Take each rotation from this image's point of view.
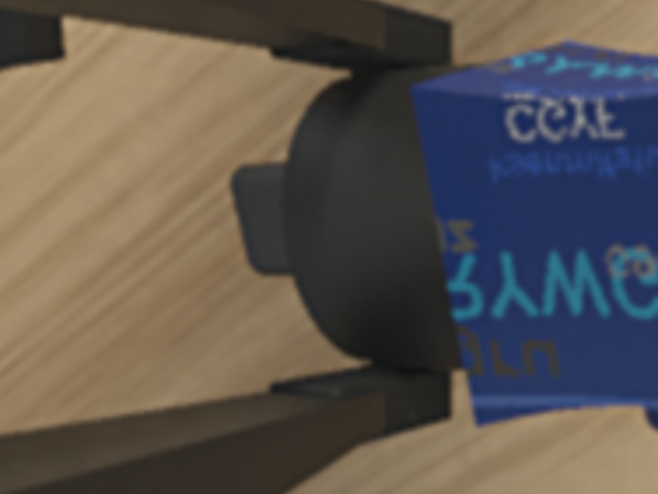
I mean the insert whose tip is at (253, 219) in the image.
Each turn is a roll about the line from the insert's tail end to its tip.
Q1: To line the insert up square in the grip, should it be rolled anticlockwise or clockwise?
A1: Clockwise
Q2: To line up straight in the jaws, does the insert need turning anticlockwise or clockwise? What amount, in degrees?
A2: 17.0 degrees clockwise
